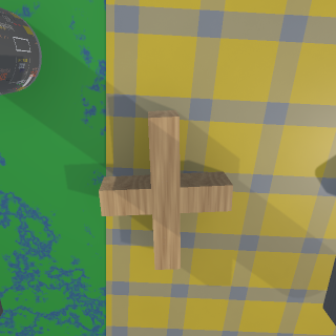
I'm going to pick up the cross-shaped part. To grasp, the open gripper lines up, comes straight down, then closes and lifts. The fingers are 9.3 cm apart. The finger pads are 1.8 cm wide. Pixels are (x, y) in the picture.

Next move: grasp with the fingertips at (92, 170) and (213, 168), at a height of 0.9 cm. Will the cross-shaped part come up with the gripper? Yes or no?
No
